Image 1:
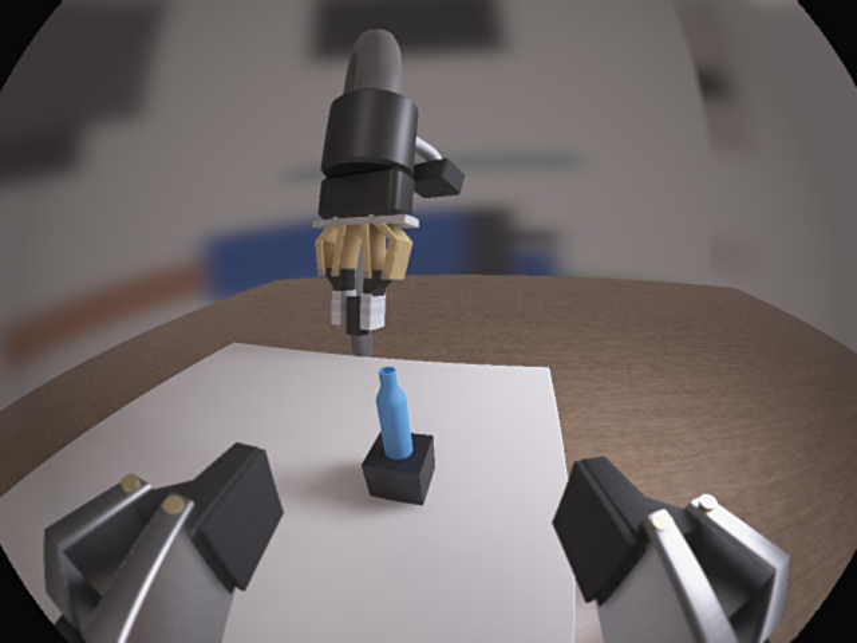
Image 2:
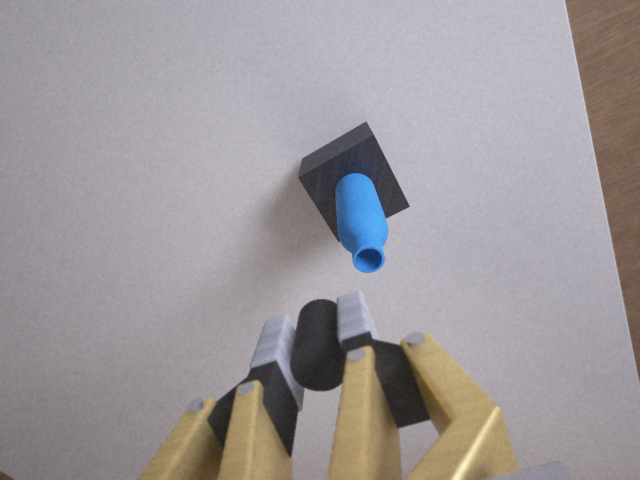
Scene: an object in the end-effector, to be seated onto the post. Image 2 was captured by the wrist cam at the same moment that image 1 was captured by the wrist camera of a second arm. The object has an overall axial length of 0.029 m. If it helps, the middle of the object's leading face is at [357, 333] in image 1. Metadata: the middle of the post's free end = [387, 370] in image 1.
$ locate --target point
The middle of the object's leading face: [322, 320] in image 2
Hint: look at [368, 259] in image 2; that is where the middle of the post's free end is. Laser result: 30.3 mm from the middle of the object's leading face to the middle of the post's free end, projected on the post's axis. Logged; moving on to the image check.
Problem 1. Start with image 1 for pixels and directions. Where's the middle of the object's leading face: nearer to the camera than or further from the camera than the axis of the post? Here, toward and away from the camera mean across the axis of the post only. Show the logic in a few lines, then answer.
Image 1: leading end at [357, 333], post at [387, 370]
Image 2: leading end at [322, 320], post at [368, 259]
Let g be the gap along the axis, d the offset away from image 1's camera, and s the offset to the right in image 1
s ≈ -19.6 mm
In image 1 it looks 32.1 mm out along the axis: 0.89 g + 0.46 d + 0.02 s = 32.1
In image 2 it looks 19.7 mm out along the axis: 0.52 g - 0.62 d - 0.58 s = 19.7
Solving: g = 30.3 mm, d = 12.0 mm
So: further
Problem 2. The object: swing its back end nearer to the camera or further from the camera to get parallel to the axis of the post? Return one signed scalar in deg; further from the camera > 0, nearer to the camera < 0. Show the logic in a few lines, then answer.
If it were straight, the object would be seen about 70° from end-on
It's seen about 77° from end-on
Its back end leans 77 - 70 = 7° further from the camera, so its leading end points nearer to the camera
So: -7
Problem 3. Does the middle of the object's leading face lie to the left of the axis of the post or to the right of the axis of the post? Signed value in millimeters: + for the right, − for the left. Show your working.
Leading end at [357, 333], post at [387, 370]
Gap along the axis ≈ 30.3 mm
Pushed straight on, it lands at [362, 366]
Its miss has a component of 23.7 px to the left
Scale that way ≈ 1.21 px/mm
Offset = 23.7 / 1.21 = 19.6 mm
So: -19.6
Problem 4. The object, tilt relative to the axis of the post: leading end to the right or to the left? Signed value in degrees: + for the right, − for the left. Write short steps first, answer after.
Leading end at [357, 333]
20 mm back along its center line: [358, 308]
If it were straight, that would be at [354, 309]
The difference has a component of 3.8 px to the right
At about 1.26 px/mm, that's 3.8 / 1.26 = 3.0 mm
Its back end leans asin(3.0 / 20) = 9° that way, so its leading end points to the left
So: -9
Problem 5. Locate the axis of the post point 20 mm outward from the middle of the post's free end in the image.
[384, 347]
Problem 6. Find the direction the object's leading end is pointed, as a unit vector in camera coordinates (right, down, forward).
[-0.06, 0.98, 0.16]
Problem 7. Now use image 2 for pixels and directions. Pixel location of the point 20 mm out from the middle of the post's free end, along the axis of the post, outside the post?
[374, 285]
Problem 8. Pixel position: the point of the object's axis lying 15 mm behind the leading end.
[320, 341]
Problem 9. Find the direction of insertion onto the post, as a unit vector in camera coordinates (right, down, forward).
[0.01, -0.47, 0.89]
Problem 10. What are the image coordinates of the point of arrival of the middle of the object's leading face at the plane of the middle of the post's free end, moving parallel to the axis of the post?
[322, 277]
